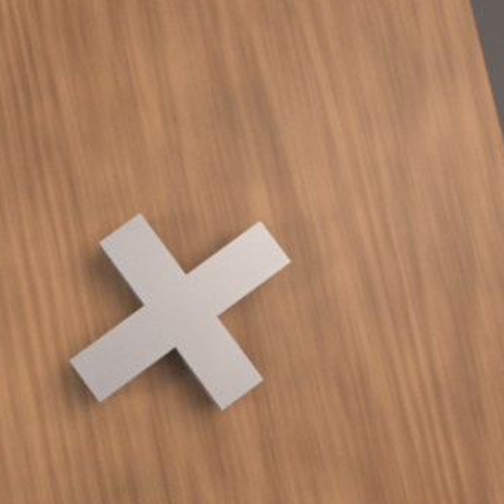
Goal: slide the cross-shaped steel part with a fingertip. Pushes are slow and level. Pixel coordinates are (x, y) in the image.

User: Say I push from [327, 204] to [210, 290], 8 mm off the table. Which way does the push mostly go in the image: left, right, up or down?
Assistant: left

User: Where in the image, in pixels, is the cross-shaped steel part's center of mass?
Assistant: [178, 311]

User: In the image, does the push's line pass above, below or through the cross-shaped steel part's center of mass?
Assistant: Through it

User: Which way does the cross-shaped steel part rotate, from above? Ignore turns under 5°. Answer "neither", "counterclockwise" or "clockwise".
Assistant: neither
